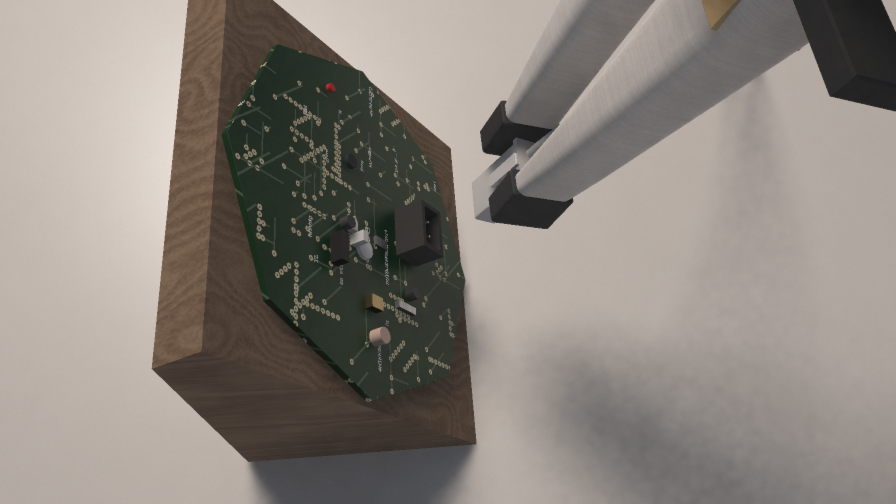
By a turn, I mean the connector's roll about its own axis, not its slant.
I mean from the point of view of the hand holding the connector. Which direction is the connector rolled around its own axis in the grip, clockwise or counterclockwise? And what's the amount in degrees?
0°
